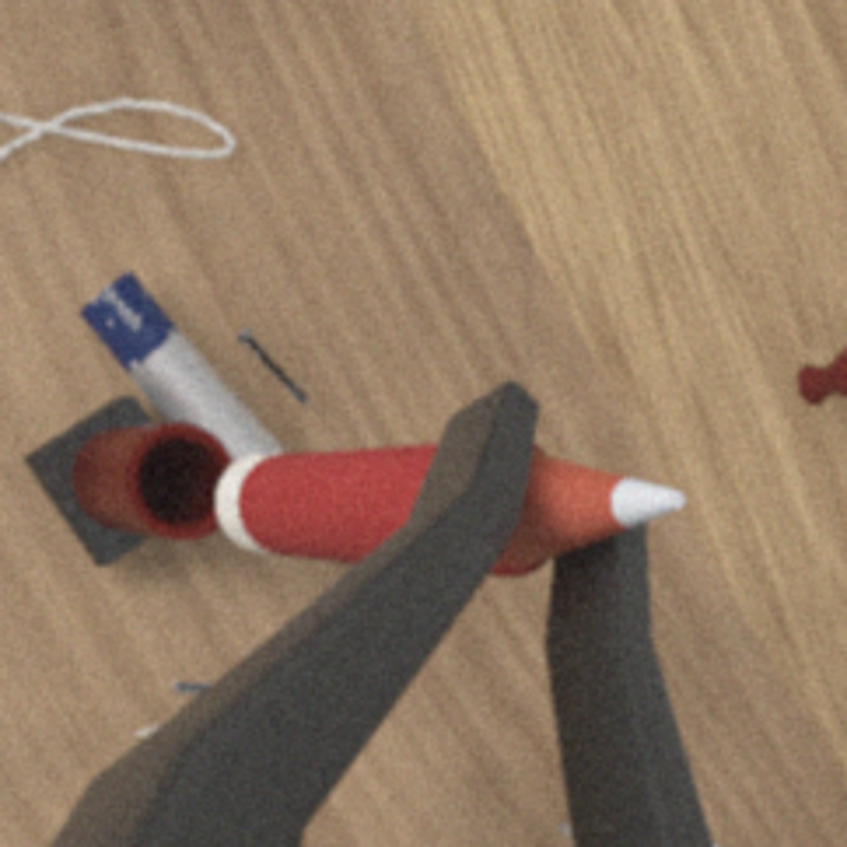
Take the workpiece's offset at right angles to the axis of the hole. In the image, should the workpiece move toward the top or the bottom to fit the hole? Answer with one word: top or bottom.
top
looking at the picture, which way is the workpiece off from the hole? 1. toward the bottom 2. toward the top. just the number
1
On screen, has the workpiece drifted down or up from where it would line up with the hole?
Down
